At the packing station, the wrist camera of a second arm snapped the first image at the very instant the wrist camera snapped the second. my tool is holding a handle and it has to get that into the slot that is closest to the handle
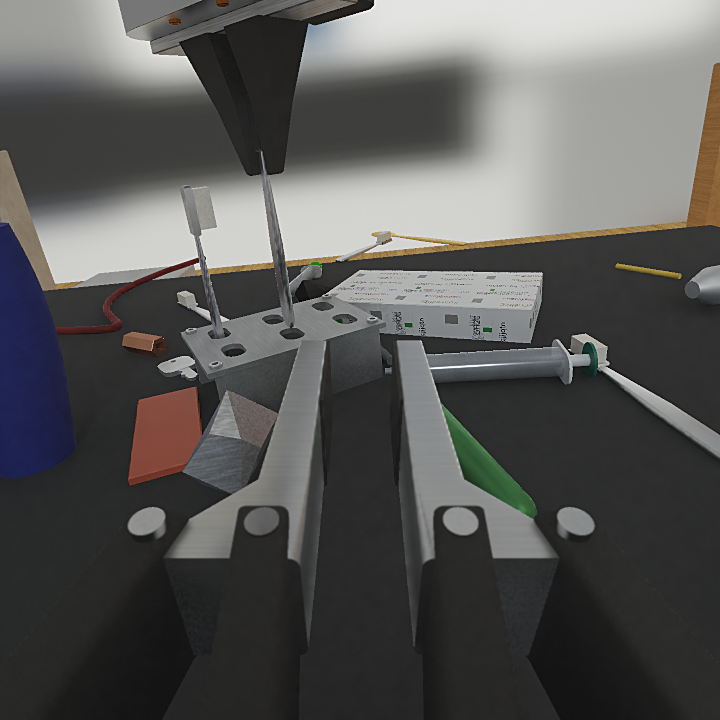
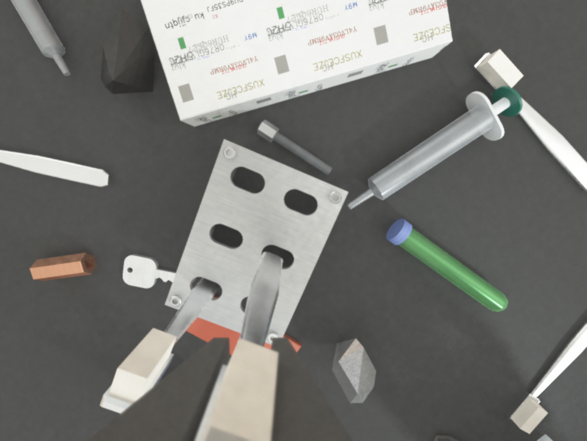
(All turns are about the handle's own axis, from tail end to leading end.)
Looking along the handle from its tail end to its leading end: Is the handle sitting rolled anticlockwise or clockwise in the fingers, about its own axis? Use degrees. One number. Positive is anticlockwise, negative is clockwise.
-23

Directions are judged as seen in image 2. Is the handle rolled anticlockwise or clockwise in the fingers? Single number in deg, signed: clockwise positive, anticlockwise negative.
23
